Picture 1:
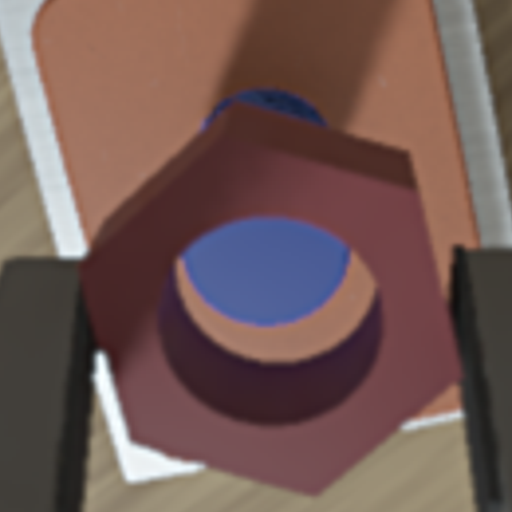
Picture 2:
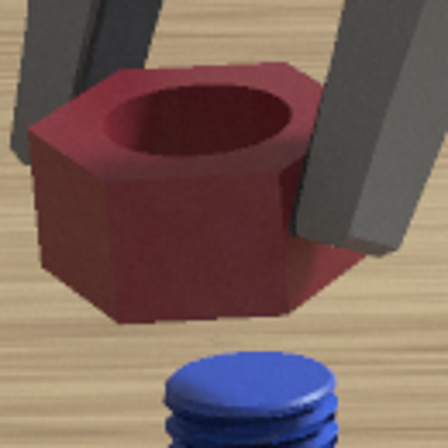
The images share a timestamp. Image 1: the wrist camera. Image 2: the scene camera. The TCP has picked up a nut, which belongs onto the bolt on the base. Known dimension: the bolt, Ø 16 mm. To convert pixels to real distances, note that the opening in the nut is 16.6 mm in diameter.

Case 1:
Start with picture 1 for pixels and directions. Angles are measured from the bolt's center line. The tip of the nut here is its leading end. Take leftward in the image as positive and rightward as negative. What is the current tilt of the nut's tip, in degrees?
-3°
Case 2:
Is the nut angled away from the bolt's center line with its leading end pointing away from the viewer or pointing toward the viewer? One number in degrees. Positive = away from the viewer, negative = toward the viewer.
5
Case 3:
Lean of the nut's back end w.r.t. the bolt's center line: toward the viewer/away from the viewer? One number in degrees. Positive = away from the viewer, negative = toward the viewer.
-5
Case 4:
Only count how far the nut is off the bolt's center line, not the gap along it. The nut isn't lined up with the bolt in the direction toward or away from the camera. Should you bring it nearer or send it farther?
Farther
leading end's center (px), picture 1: (277, 268)
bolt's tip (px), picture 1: (266, 253)
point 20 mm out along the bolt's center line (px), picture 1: (267, 349)
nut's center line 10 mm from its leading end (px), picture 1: (272, 309)
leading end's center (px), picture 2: (209, 261)
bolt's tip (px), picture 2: (249, 378)
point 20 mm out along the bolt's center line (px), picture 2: (240, 166)
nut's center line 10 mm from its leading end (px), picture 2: (200, 157)
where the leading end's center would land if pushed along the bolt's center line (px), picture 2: (215, 386)
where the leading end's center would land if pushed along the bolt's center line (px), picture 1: (275, 217)
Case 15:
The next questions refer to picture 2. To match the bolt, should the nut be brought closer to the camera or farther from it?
Farther
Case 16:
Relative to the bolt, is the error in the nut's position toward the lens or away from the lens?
Toward the lens
